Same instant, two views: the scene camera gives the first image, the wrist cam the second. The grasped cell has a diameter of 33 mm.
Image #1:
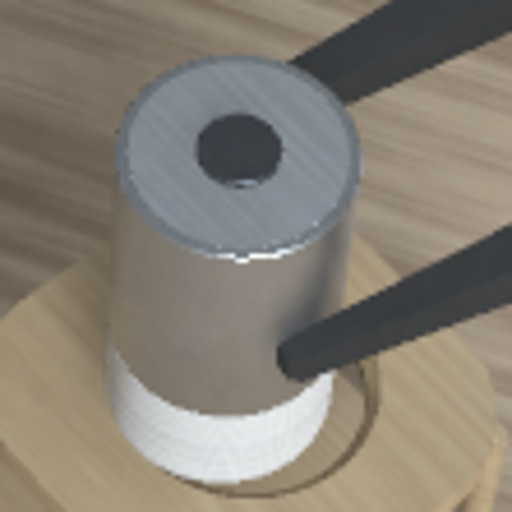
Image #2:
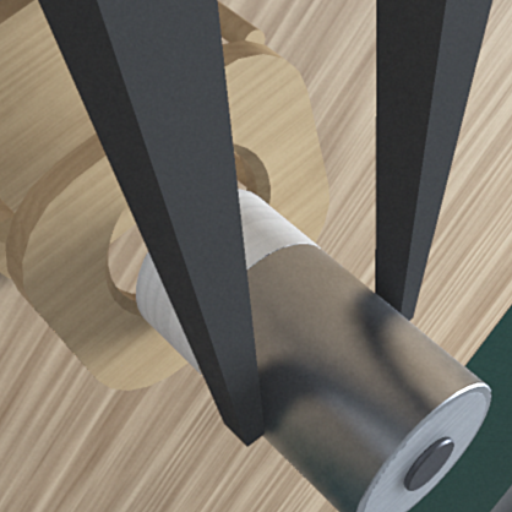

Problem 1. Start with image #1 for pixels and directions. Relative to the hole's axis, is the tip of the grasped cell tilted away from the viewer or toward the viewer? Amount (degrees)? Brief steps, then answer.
If it were straight, the grasped cell would be seen about 30° from end-on
It's seen about 30° from end-on
Its back end leans 30 - 30 = 0°
Answer: 0 deg
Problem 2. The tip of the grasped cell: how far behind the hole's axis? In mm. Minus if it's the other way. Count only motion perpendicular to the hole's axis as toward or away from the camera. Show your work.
Image #1: tip at (218, 384), hole at (248, 381)
Image #2: tip at (205, 261), hole at (192, 234)
Let g be the gap along the axis, d the offset away from image #1's camera, and s the offset to the right in image #1
s ≈ -4.3 mm
In image #1 it looks -0.9 mm out along the axis: 0.51 g + 0.86 d + 0.01 s = -0.9
In image #2 it looks 5.1 mm out along the axis: 0.8 g - 0.52 d - 0.3 s = 5.1
Solving: g = 3.0 mm, d = -2.8 mm
Answer: -2.8
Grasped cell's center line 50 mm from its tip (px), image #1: (235, 198)
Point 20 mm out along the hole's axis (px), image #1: (255, 310)
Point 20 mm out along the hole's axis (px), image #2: (258, 293)
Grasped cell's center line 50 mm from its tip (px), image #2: (381, 420)
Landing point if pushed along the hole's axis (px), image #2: (195, 252)
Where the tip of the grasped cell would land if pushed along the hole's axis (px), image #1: (217, 394)
